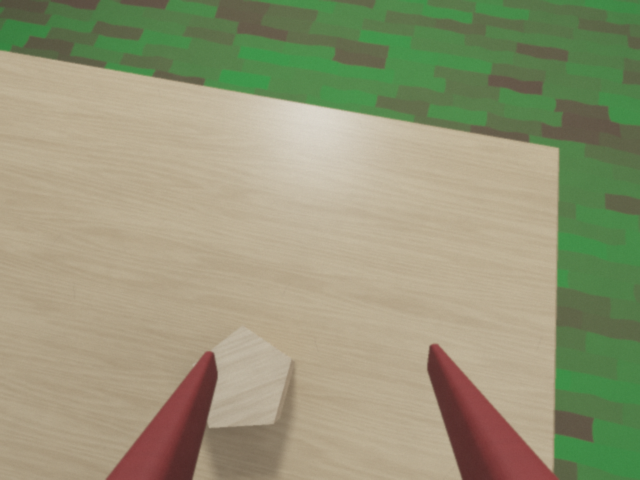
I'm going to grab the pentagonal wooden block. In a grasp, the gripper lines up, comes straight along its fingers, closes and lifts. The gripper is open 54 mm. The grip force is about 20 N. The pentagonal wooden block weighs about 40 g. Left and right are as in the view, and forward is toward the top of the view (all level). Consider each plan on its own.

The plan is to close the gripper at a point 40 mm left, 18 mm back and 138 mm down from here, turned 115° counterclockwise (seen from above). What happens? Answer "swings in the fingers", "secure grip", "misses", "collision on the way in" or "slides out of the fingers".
collision on the way in

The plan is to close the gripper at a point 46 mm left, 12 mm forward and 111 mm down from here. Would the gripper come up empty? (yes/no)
yes

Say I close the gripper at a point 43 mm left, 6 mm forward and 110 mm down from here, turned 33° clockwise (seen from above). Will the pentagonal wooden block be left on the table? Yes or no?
Yes

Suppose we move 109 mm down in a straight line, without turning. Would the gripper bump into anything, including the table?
No

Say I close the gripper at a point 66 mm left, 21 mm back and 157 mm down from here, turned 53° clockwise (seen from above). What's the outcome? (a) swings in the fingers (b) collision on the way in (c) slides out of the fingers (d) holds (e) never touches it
b

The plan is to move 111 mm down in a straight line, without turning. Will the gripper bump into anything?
No.
